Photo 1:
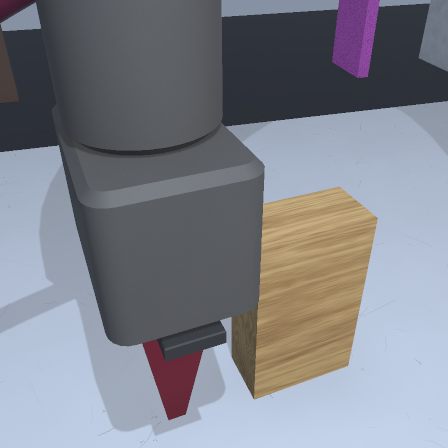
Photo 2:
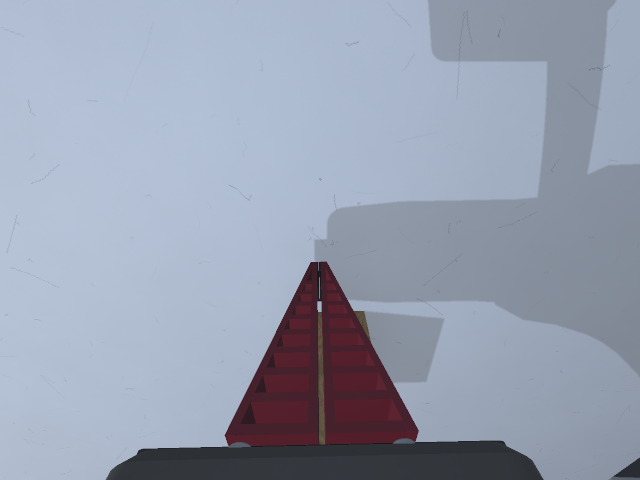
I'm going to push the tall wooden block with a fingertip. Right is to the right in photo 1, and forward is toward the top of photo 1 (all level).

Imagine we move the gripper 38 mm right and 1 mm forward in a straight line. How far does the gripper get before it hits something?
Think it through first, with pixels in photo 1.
Path of the gripper's tip: (174, 410) to (250, 408)
Height above the table: 12 mm to 12 mm
After 31 mm, a finger hits the tall wooden block at (261, 250).
Answer: About 31 mm
